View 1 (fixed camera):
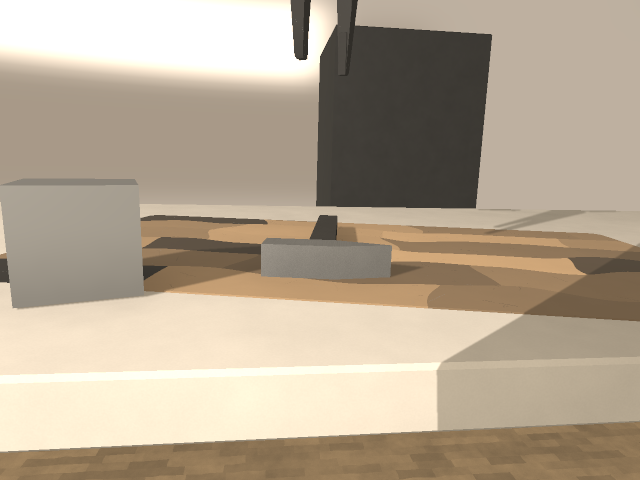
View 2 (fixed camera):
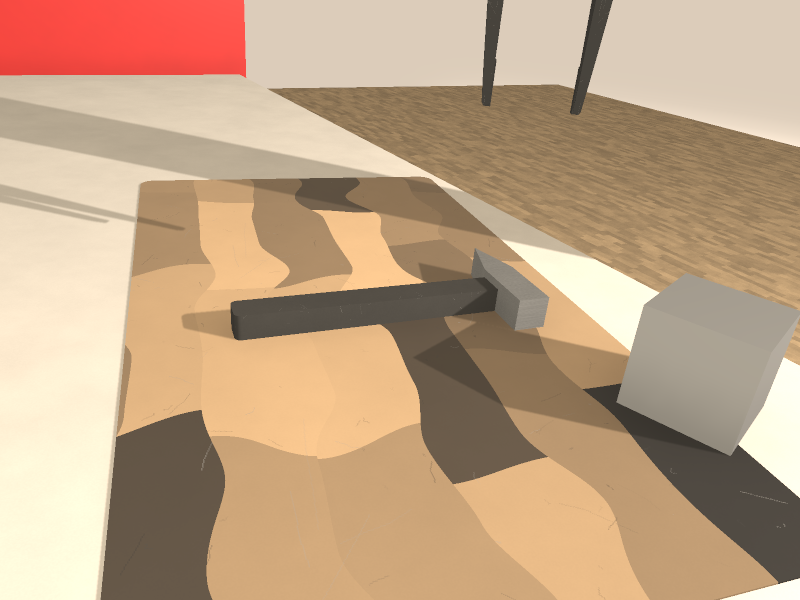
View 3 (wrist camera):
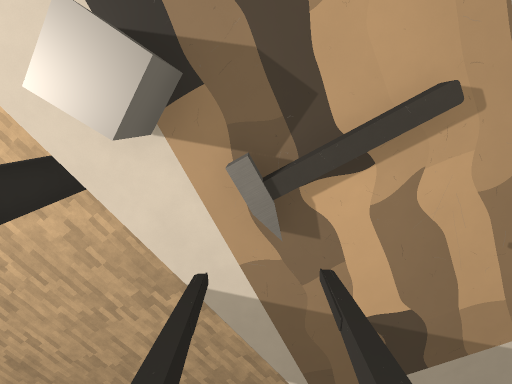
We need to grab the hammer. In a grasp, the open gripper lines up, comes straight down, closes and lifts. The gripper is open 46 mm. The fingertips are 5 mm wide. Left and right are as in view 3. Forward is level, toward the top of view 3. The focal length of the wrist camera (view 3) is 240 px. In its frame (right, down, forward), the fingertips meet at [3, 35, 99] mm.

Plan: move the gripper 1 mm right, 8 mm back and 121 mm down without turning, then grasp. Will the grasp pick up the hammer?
Yes
